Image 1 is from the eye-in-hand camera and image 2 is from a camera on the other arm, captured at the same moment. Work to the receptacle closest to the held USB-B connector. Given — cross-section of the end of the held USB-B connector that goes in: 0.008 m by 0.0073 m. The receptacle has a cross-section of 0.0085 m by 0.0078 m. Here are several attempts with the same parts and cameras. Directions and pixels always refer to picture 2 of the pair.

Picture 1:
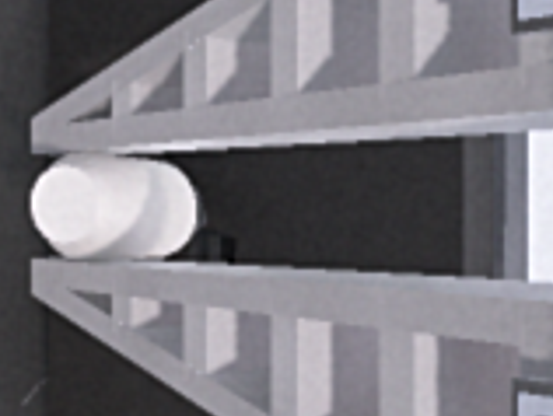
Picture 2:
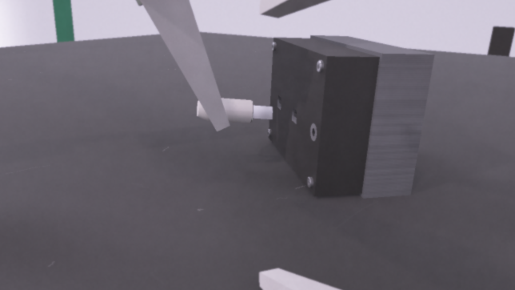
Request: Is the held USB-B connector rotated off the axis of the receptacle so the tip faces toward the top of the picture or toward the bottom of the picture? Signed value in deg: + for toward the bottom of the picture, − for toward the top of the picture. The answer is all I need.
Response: 5
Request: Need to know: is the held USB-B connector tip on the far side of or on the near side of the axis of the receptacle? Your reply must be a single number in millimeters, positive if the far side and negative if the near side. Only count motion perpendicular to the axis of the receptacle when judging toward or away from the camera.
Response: 7
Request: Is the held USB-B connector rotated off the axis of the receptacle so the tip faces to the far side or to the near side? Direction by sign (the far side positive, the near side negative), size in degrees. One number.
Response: 0
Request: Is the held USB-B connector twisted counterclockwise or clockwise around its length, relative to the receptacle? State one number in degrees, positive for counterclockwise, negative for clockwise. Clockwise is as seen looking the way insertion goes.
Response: 16
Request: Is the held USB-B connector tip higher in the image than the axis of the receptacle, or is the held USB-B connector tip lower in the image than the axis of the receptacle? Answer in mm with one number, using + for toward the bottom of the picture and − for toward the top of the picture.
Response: -2
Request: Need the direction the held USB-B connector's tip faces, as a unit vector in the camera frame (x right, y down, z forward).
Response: [0.97, 0.05, 0.24]
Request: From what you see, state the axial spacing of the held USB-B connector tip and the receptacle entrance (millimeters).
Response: 12

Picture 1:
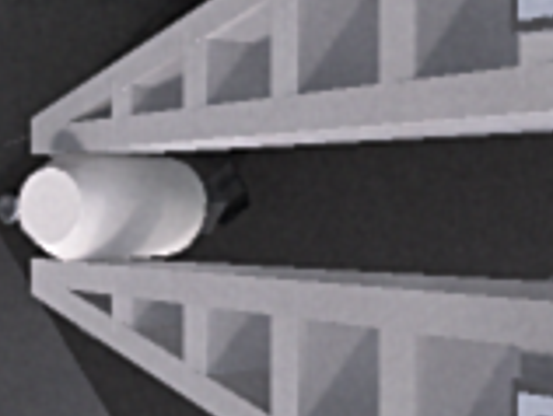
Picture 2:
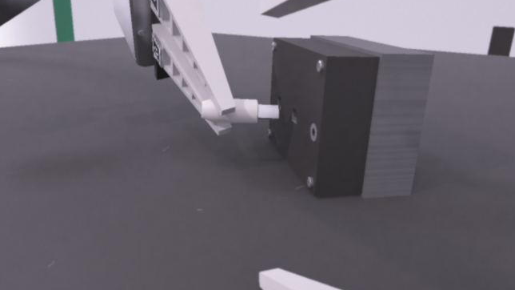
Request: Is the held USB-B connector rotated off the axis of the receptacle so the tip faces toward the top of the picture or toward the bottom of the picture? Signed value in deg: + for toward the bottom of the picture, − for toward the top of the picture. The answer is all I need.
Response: 3
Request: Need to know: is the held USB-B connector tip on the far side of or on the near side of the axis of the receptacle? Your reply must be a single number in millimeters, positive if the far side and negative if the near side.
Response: 0
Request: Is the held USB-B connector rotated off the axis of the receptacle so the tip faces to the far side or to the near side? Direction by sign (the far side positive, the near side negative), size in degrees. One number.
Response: -3
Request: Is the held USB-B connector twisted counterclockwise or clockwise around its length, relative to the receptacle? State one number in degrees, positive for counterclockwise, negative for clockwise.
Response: 22
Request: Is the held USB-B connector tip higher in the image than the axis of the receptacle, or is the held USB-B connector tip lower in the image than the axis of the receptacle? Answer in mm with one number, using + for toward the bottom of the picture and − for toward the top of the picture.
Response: -2
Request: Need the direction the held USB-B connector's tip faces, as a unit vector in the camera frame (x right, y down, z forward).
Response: [0.98, 0.02, 0.18]
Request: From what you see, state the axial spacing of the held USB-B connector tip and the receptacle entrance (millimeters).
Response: 10

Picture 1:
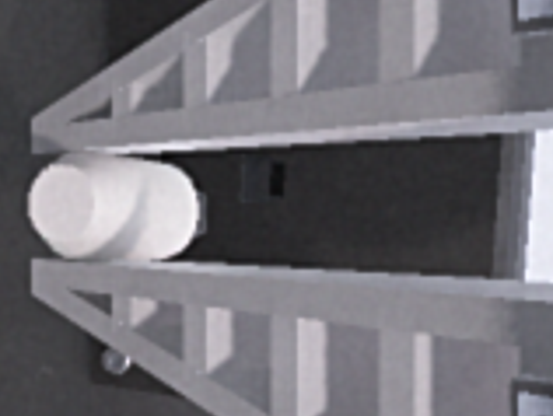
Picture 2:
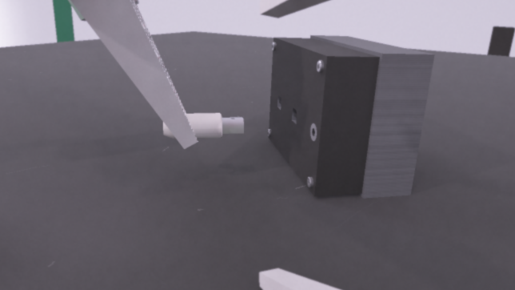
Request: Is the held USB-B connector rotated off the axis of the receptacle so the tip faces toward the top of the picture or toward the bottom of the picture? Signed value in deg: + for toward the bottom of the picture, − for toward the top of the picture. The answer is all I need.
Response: 0
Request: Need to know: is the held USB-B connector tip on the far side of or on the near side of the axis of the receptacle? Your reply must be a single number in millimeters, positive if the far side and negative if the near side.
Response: -5
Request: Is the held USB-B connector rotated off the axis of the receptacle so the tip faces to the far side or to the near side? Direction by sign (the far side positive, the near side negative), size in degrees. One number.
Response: -3
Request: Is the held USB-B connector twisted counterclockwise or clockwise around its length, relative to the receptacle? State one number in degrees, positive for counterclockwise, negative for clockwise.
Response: 4
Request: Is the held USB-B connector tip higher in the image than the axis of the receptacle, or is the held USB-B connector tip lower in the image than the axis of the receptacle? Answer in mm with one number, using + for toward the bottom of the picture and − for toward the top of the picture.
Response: 5
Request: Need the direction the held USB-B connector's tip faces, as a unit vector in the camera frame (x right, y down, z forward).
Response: [0.98, -0.03, 0.19]
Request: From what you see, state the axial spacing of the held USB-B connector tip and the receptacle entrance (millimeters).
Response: 31
